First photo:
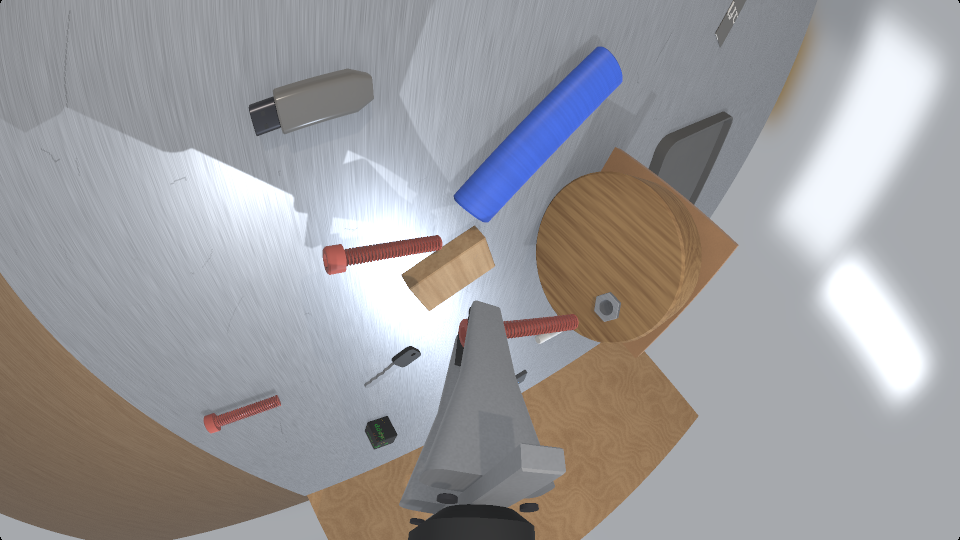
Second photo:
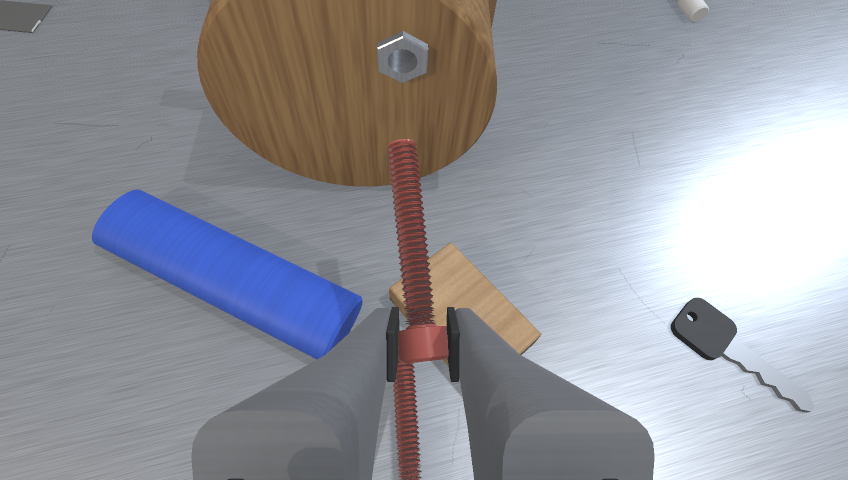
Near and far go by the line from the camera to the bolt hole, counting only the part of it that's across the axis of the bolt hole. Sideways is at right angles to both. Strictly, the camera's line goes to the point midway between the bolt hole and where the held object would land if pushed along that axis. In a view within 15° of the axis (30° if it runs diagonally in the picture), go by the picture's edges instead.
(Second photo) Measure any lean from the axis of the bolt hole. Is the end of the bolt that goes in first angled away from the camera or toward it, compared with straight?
toward
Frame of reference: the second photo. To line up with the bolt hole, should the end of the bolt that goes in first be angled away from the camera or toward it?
away
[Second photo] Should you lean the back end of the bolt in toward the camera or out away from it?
toward
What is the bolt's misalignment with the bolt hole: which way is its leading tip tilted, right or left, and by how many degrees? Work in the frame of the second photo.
Left, 7 degrees
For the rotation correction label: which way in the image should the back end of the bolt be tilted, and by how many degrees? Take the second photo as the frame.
Left, 7°
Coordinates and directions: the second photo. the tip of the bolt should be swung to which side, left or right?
right
